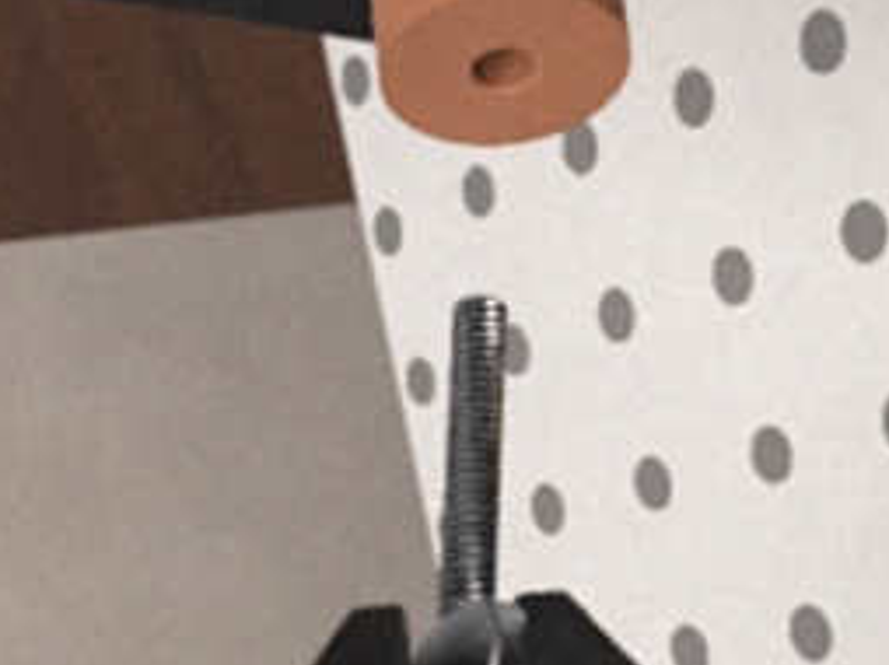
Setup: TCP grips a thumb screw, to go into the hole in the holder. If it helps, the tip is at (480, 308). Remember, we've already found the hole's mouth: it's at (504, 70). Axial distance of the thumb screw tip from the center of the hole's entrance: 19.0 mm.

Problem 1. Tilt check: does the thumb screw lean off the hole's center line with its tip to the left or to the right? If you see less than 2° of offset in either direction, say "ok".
Right
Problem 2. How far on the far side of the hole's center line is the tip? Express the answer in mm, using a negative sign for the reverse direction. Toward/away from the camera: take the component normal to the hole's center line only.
+1.4
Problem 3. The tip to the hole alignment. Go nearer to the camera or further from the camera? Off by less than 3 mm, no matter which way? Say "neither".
neither
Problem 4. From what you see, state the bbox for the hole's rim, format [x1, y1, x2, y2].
[472, 49, 537, 91]
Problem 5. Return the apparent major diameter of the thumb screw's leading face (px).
55 px
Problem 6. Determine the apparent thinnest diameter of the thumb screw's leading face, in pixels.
30 px
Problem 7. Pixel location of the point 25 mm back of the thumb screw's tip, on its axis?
(466, 631)
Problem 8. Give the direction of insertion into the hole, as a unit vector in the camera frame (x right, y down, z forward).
[-0.04, -0.90, 0.44]
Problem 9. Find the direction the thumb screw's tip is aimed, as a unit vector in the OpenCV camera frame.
[0.07, -0.90, 0.43]
